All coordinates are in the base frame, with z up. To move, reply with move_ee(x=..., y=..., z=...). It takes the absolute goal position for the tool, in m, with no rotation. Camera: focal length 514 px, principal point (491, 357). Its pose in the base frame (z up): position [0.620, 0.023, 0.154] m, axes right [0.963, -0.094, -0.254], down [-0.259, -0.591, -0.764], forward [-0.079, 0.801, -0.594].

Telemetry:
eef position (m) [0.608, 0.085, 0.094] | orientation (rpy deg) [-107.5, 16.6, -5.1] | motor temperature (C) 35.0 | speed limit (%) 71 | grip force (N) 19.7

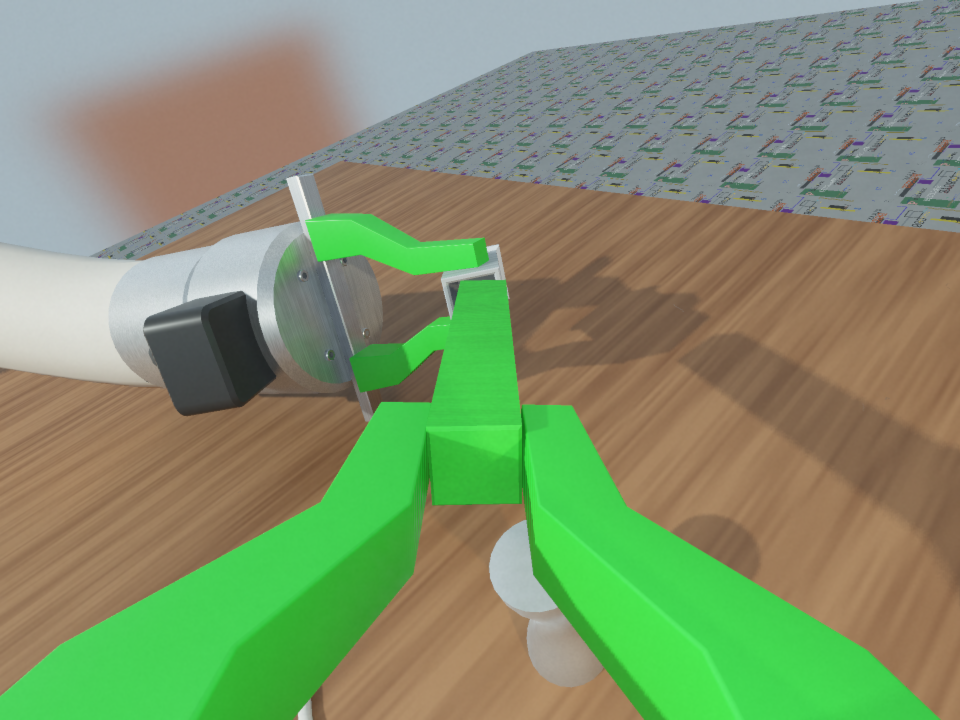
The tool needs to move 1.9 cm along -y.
move_ee(x=0.608, y=0.066, z=0.094)

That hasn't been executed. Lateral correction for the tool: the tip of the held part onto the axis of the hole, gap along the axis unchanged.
move_ee(x=0.604, y=0.084, z=0.091)
